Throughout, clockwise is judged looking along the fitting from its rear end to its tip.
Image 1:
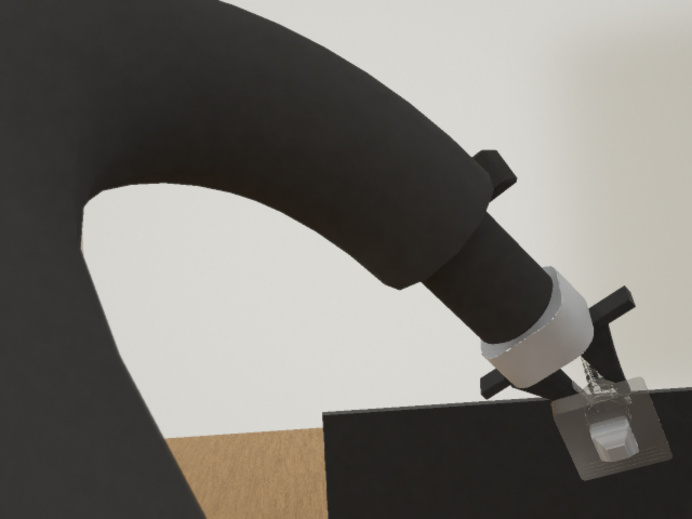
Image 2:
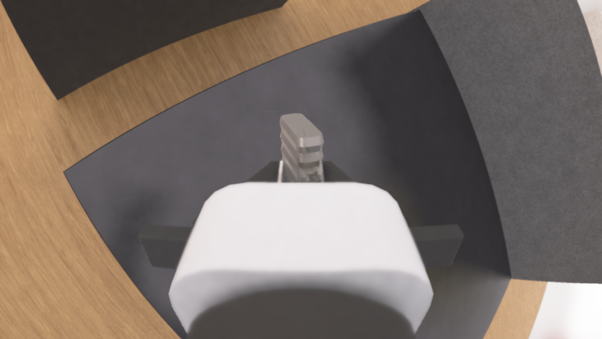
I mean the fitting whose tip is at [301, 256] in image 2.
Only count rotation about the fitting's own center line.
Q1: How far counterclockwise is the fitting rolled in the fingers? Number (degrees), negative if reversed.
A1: 19
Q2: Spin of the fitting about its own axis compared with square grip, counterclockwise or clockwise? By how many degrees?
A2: 19 degrees counterclockwise
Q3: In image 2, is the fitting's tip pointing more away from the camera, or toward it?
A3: away
